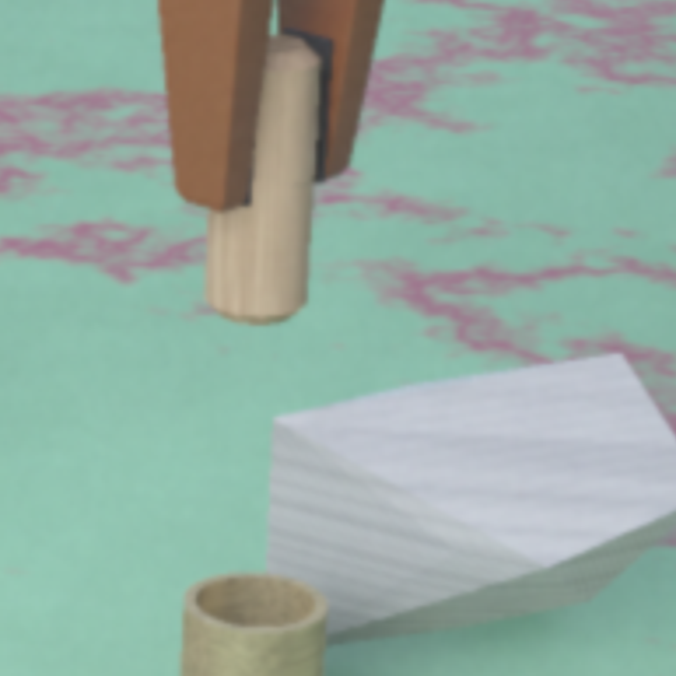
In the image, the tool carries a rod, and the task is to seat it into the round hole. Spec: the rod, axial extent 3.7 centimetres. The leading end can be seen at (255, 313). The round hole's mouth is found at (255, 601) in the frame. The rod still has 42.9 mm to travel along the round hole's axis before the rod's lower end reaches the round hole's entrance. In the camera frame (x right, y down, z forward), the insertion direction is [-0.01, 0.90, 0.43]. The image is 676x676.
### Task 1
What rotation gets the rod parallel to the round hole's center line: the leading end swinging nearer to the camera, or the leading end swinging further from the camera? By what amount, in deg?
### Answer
0°

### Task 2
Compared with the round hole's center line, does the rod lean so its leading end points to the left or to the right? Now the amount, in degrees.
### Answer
right, 1°
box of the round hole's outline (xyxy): [195, 576, 315, 627]
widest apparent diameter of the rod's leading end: 73 px
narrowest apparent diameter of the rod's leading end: 24 px
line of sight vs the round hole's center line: 65°
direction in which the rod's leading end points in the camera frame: [0.00, 0.91, 0.42]
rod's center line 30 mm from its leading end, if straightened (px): (266, 96)
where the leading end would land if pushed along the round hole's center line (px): (240, 601)
